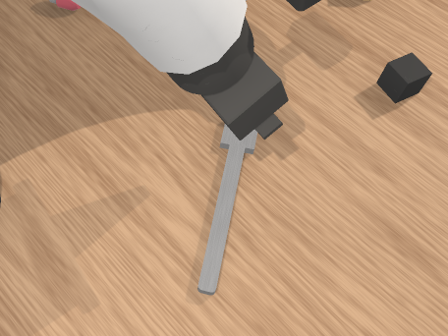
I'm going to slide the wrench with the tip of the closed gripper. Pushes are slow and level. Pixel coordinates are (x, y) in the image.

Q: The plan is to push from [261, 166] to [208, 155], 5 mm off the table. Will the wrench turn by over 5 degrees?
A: Yes
